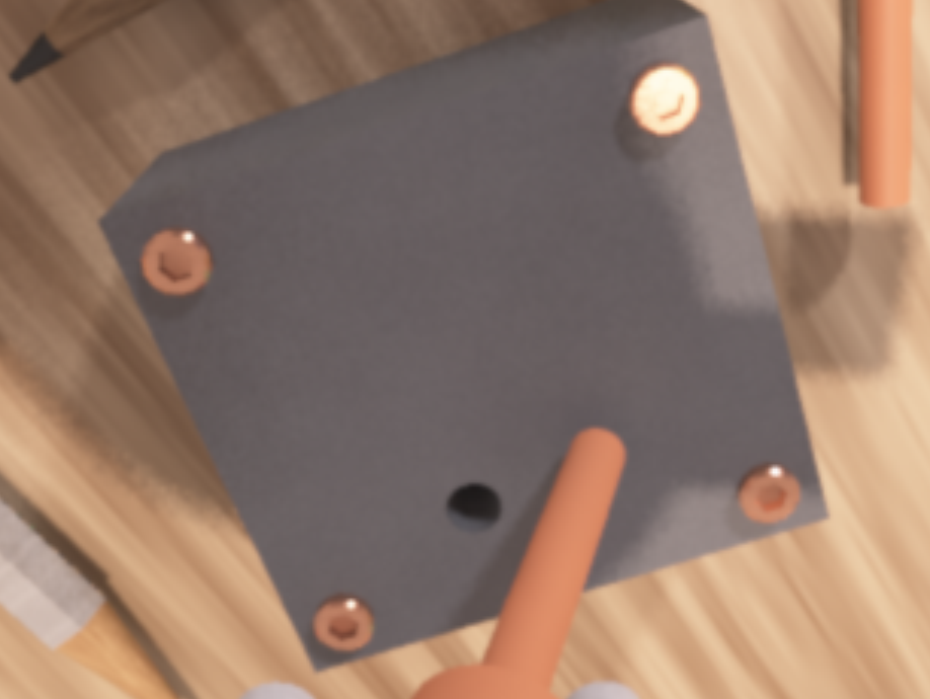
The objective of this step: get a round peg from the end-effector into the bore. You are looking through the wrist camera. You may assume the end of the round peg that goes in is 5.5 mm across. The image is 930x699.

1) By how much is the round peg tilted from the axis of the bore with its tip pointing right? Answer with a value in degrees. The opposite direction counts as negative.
16
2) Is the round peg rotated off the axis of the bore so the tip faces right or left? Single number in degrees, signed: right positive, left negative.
16
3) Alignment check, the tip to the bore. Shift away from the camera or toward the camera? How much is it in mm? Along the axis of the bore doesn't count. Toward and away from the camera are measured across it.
away, 6 mm
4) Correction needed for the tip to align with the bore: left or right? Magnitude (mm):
left, 13 mm
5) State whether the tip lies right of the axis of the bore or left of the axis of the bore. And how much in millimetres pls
right, 13 mm
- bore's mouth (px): (474, 508)
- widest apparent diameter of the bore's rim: 56 px
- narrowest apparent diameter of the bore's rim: 49 px
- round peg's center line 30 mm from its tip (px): (530, 633)
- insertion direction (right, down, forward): [-0.05, -0.43, 0.90]
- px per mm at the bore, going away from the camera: 8.7
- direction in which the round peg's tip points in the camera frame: [0.22, -0.46, 0.86]
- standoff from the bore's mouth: 2 mm
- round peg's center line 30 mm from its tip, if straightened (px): (638, 624)
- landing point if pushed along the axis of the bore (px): (594, 442)
